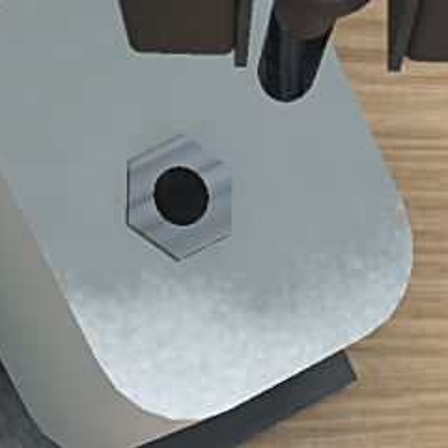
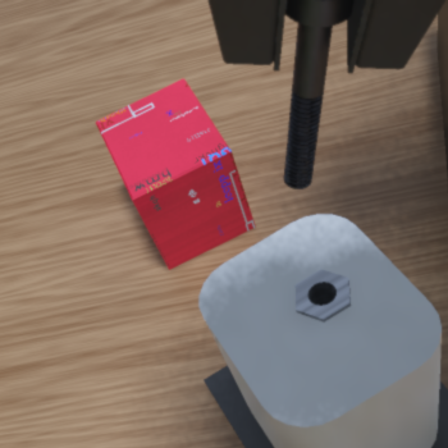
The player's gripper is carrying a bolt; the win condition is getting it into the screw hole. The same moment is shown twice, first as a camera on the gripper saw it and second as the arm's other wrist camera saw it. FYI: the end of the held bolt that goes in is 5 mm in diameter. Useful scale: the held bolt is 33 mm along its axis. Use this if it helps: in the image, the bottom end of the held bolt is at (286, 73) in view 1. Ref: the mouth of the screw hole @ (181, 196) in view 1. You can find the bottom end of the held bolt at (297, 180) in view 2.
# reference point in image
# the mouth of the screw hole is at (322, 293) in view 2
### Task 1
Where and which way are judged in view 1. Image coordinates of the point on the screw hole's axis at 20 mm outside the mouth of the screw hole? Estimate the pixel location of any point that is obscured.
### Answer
(237, 139)
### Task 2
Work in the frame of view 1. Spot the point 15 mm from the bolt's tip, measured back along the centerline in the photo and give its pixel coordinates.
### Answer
(303, 13)
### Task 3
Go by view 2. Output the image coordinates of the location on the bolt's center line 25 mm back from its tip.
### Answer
(313, 35)
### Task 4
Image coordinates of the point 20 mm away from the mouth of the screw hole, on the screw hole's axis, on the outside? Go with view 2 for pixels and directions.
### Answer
(308, 231)
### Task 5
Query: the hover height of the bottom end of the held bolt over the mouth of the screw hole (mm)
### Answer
34.2 mm
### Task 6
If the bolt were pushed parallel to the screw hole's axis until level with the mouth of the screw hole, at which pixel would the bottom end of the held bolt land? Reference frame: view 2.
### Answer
(323, 297)
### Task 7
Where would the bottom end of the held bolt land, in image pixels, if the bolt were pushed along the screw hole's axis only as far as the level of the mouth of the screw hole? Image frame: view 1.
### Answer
(179, 184)
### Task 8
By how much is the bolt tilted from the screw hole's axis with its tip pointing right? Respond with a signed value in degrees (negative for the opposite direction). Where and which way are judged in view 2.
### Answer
-15
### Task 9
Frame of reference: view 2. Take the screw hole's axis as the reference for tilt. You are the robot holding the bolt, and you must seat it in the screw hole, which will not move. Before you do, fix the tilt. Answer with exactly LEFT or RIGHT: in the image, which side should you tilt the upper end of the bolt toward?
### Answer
LEFT
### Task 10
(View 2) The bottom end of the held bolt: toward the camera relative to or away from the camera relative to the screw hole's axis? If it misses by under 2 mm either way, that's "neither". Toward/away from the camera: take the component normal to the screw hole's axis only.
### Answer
neither
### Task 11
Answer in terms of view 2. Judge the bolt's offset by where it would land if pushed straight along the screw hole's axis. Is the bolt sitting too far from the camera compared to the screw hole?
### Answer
No
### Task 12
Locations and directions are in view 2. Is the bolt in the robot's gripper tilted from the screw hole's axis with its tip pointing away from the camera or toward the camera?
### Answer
Toward
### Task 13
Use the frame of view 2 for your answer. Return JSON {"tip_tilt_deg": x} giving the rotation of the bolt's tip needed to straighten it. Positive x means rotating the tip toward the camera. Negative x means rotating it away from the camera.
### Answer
{"tip_tilt_deg": -3}
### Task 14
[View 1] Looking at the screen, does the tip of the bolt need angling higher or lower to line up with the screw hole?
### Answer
Lower
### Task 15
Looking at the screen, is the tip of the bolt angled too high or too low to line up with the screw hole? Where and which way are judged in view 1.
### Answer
Too high
